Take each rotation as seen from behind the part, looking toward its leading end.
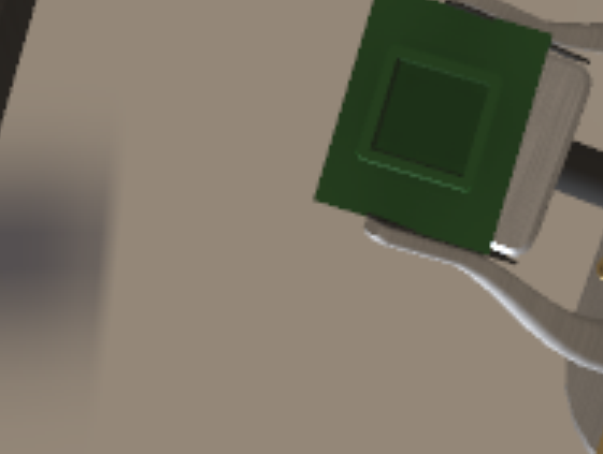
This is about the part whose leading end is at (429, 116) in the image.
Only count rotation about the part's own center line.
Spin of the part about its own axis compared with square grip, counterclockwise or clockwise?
Clockwise
